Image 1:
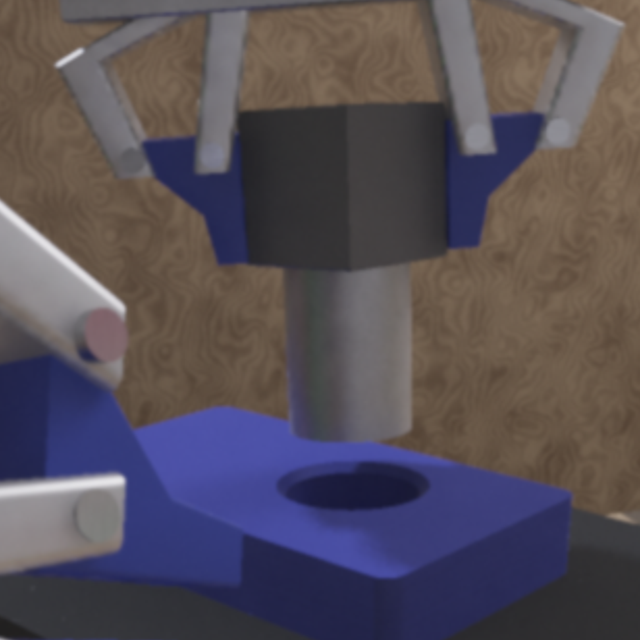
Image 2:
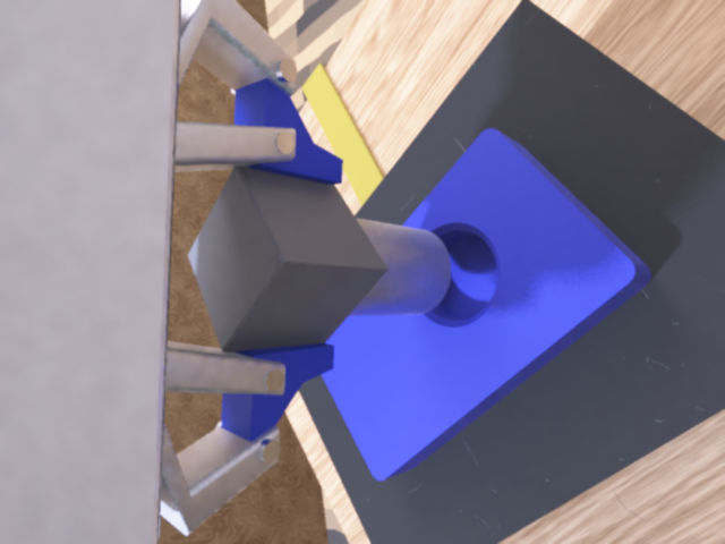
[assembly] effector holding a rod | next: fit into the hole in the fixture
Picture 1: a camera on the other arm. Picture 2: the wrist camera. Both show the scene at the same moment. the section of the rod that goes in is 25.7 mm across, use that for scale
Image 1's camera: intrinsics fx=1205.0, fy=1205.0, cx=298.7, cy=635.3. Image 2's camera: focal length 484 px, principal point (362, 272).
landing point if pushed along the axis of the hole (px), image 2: (434, 274)
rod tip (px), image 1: (350, 428)
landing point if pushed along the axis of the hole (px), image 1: (350, 474)

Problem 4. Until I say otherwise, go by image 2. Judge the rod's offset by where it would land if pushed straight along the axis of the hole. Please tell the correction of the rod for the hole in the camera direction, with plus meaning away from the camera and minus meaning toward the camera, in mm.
-6 mm

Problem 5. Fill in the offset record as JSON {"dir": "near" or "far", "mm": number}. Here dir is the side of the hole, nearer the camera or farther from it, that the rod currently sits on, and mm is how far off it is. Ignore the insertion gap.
{"dir": "far", "mm": 6}
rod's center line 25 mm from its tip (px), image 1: (347, 306)
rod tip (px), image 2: (415, 271)
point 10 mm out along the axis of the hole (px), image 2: (433, 272)
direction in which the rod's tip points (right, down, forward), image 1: [0.04, 0.92, 0.38]

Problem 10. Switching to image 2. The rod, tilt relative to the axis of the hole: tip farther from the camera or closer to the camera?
closer

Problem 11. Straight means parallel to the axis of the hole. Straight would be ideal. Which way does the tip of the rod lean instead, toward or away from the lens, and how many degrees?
Toward the lens, 3°
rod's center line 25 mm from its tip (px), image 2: (355, 267)
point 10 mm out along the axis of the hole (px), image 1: (352, 437)

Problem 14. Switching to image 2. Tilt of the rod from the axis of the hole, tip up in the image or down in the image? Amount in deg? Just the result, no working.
1° up

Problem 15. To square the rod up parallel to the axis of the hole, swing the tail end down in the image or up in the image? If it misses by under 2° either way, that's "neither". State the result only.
neither
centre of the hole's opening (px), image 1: (352, 484)
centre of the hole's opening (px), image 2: (451, 274)

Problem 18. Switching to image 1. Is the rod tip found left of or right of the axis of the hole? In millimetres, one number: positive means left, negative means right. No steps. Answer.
0

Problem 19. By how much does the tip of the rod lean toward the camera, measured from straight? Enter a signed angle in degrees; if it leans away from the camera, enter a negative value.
3°

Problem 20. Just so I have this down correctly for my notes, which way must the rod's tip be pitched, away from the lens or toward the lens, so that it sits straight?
Away

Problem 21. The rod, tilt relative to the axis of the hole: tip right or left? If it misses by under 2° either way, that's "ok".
ok
